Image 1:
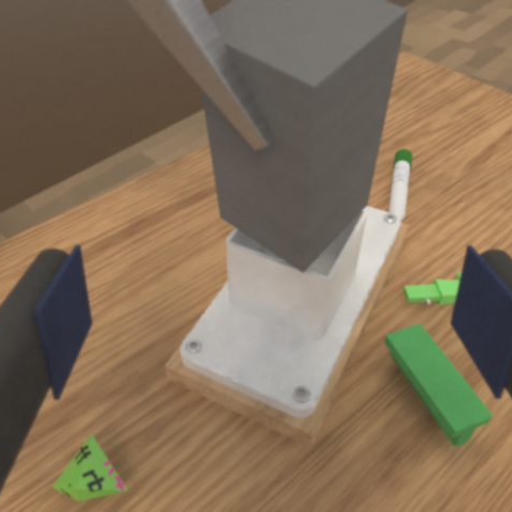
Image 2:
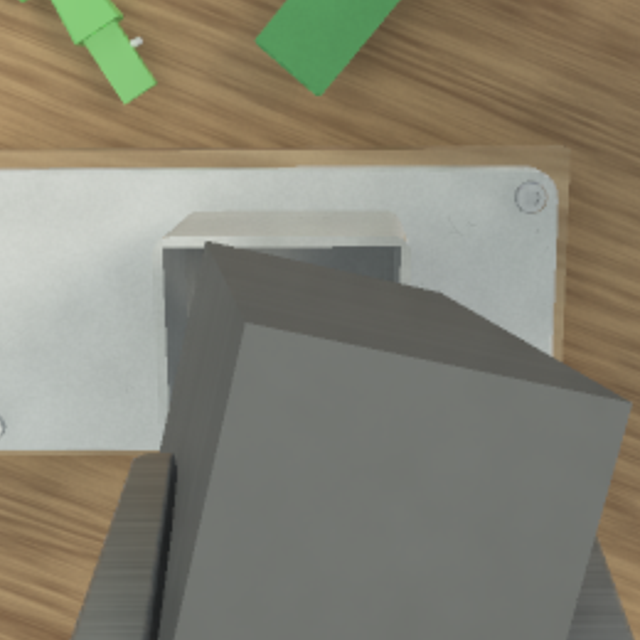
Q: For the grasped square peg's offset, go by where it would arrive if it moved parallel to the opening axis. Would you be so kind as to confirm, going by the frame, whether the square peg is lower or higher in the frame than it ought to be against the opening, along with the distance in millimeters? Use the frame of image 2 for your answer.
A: Lower, 1.2 mm

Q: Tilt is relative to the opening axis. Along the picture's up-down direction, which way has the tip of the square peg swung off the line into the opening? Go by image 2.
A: Downward

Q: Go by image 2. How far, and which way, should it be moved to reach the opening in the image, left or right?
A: 2.8 mm left

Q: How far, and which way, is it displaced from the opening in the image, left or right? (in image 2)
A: 2.8 mm right

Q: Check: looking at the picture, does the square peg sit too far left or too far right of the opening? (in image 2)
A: Too far right

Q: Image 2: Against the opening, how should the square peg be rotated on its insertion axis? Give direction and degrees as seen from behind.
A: Anticlockwise 14°

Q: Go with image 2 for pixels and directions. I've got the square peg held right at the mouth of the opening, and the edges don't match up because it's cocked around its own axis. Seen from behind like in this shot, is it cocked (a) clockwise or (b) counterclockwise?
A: a

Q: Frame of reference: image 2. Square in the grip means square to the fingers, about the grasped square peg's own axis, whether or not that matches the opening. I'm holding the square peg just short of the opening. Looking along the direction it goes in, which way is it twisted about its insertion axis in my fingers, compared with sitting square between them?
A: Clockwise

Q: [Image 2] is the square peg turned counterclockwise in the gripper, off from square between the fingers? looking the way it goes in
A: no

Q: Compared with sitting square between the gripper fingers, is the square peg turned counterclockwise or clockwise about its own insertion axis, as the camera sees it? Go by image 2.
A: Clockwise

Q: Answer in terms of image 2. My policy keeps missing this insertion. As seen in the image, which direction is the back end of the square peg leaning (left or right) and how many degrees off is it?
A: Right, 10 degrees
